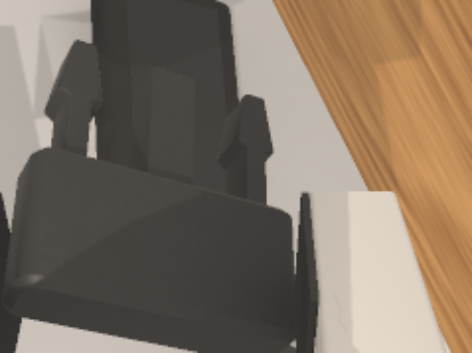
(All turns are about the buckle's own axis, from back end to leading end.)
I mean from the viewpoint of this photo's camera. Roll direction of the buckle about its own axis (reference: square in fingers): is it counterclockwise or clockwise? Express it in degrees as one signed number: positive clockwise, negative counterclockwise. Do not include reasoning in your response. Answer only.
26
